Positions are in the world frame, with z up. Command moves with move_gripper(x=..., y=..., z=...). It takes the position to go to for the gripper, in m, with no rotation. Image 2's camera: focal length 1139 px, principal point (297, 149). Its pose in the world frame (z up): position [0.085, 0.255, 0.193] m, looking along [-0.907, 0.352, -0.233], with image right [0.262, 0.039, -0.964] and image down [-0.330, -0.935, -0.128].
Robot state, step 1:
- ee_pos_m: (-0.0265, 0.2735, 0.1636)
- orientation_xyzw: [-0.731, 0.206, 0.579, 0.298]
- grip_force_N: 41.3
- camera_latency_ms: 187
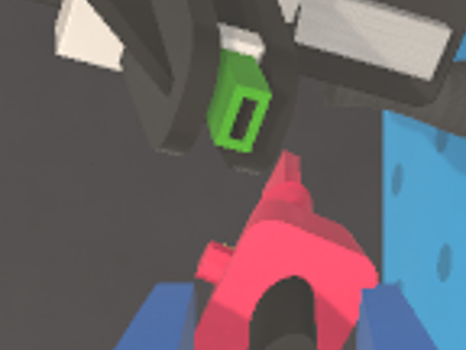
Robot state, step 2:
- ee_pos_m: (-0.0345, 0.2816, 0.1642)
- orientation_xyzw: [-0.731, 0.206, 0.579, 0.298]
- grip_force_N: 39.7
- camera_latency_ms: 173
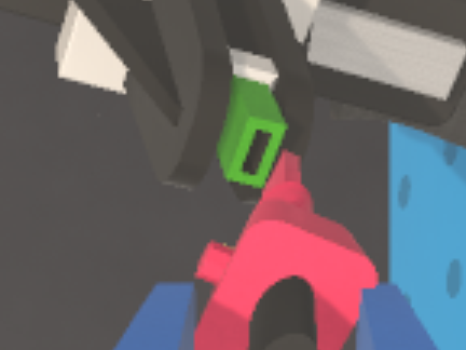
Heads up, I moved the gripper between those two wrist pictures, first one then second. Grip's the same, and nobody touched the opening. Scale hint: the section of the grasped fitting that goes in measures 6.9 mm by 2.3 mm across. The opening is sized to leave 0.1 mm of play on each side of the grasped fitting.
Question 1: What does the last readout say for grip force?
39.7 N
